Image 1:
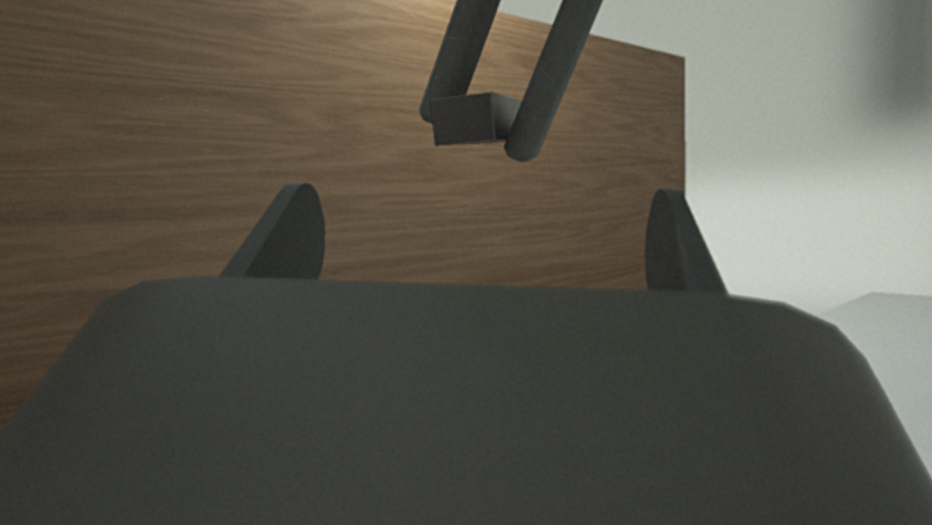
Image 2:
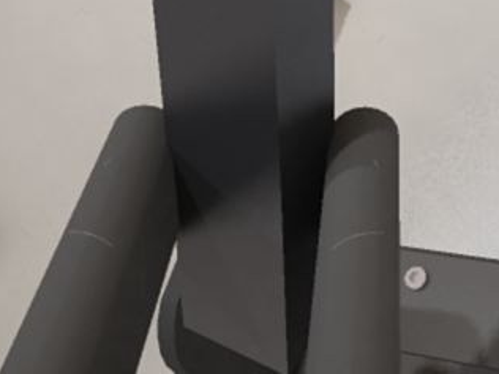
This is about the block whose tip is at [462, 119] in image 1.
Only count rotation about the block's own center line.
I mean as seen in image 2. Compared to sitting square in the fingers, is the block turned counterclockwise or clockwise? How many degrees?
Clockwise, 28°
